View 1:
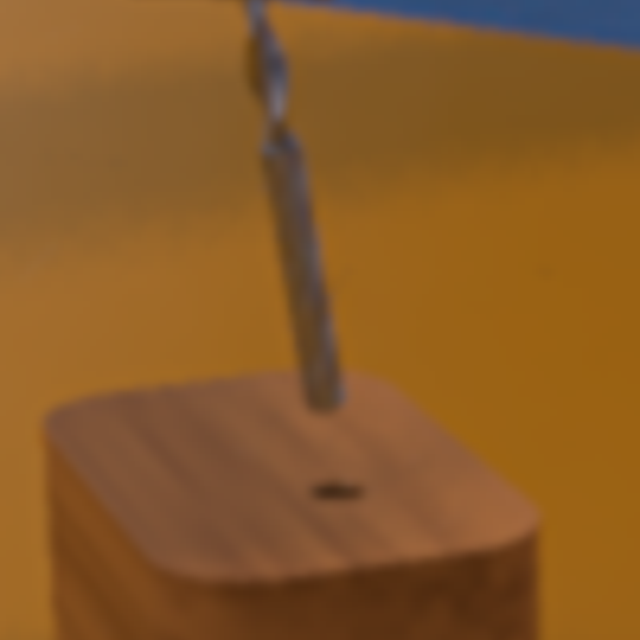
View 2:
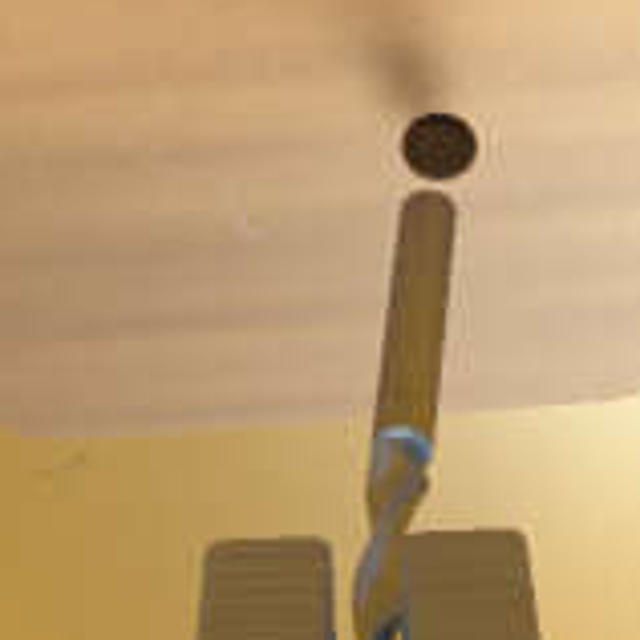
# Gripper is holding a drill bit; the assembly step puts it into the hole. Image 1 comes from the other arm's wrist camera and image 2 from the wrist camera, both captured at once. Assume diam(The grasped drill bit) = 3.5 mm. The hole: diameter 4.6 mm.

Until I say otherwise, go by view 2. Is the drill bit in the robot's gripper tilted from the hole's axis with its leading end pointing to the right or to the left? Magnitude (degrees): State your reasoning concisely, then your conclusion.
Leading end at (428, 209)
30 mm back along its center line: (392, 536)
If it were straight, that would be at (420, 476)
The difference has a component of 27.4 px to the left
At about 19.15 px/mm, that's 27.4 / 19.15 = 1.4 mm
Its back end leans asin(1.4 / 30) = 3° that way, so its leading end points to the right
Final answer: 3° right

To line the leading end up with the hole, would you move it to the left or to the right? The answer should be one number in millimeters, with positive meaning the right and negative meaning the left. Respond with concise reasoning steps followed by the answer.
Leading end at (428, 209), hole at (439, 147)
Gap along the axis ≈ 7.4 mm
Pushed straight in, it lands at (430, 155)
Its miss has a component of 8.5 px to the left
Scale that way ≈ 15.7 px/mm
Offset = 8.5 / 15.7 = 0.5 mm
Final answer: +0.5

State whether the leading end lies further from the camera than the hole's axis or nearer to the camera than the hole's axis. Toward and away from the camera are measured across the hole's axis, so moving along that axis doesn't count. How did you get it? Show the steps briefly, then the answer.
View 2: leading end at (428, 209), hole at (439, 147)
View 1: leading end at (327, 407), hole at (338, 490)
Let g be the gap along the axis, d the offset away from view 2's camera, and s the offset to the right in view 2
s ≈ -0.5 mm
In view 2 it looks 3.8 mm out along the axis: 0.44 g + 0.9 d = 3.8
In view 1 it looks 7.1 mm out along the axis: 0.94 g - 0.07 d - 0.33 s = 7.1
Solving: g = 7.4 mm, d = 0.6 mm
Final answer: Further

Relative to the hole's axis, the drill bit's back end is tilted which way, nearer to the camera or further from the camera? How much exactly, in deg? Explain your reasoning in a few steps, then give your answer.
Leading end at (428, 209)
30 mm back along its center line: (392, 536)
If it were straight, that would be at (420, 476)
The difference has a component of 63.9 px further from the camera
At about 16.24 px/mm, that's 63.9 / 16.24 = 3.9 mm
Its back end leans asin(3.9 / 30) = 7° that way, so its leading end points nearer to the camera
Final answer: 7° further
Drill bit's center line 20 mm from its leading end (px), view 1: (286, 182)
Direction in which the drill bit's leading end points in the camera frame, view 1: [0.20, 0.94, 0.27]
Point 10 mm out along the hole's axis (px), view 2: (437, 220)
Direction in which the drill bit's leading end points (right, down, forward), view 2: [0.03, -0.51, 0.86]
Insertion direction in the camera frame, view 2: [-0.02, -0.40, 0.92]
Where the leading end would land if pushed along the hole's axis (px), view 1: (329, 489)
